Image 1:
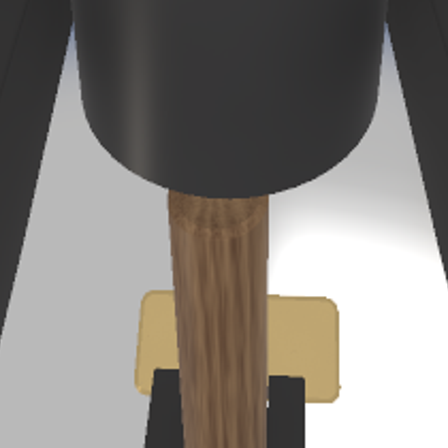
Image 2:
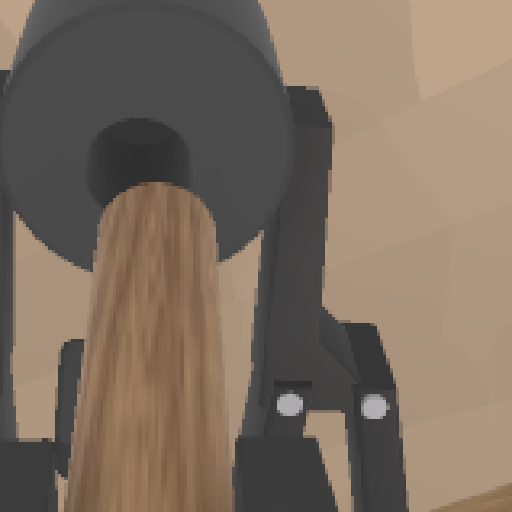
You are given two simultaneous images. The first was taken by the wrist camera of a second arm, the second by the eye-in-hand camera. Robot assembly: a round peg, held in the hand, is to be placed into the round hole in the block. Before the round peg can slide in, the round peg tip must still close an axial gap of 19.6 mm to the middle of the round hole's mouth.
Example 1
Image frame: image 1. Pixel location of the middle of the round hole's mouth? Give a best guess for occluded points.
(235, 93)

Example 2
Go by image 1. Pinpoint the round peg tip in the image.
(217, 190)

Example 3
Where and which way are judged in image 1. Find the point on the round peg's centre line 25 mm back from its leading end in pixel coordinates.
(220, 290)

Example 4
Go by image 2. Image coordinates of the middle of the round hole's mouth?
(138, 170)

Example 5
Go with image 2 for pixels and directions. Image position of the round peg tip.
(156, 233)

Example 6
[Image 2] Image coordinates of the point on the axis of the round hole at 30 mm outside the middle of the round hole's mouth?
(136, 255)

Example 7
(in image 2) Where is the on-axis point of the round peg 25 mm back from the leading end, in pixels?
(154, 318)

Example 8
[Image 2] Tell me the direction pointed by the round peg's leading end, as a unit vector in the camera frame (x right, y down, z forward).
[0.00, -0.49, 0.87]

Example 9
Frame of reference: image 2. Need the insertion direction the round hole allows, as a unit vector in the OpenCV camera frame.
[-0.02, -0.49, 0.87]

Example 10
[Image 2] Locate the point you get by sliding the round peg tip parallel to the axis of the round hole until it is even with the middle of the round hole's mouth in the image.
(156, 180)

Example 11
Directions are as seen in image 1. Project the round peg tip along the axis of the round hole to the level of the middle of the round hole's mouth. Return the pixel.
(216, 100)

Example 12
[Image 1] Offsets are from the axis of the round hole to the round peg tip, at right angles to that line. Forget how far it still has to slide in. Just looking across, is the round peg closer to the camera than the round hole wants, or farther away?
closer

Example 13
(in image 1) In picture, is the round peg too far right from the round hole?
No

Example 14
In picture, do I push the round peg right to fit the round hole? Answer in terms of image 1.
Yes

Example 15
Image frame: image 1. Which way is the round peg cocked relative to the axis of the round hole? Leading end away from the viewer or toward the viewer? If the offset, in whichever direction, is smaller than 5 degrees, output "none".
none

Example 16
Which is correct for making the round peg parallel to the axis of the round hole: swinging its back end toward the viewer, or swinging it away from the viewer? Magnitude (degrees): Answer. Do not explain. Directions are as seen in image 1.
0 degrees

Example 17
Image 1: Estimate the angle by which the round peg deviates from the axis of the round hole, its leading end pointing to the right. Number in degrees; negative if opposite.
-1

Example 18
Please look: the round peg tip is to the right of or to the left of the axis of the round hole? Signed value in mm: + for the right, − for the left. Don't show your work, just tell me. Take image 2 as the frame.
3

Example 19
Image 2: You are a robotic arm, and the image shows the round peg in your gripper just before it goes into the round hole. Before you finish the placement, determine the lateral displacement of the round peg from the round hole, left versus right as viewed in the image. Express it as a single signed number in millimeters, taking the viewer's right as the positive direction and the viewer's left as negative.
+3 mm
